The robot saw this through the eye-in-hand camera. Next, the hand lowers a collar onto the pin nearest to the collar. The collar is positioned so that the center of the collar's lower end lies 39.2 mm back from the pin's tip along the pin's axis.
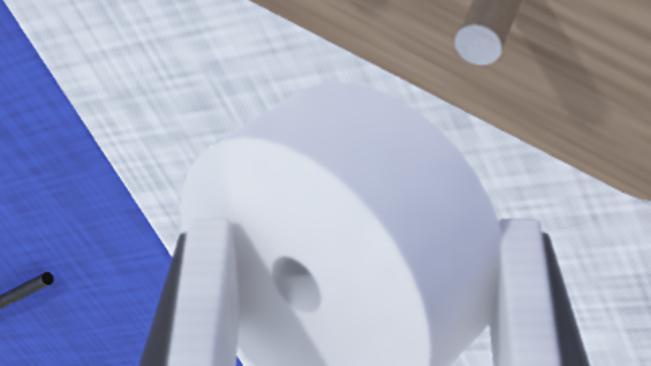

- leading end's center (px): (379, 218)
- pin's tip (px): (478, 45)
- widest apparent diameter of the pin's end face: 48 px
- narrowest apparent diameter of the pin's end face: 38 px
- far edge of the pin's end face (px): (470, 62)
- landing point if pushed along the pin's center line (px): (456, 48)
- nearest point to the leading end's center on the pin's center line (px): (403, 216)
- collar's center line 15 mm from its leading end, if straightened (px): (340, 302)
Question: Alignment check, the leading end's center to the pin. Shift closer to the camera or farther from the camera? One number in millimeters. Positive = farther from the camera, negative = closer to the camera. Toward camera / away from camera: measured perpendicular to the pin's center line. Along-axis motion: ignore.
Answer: -2
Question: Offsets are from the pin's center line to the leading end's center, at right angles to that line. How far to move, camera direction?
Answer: 2 mm toward the camera.
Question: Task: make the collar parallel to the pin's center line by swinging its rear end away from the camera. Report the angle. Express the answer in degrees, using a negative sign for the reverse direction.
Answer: 1
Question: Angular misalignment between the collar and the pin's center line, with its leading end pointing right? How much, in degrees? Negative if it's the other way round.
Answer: 20
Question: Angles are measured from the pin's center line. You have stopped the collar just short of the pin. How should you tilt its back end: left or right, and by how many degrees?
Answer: Right, 20°
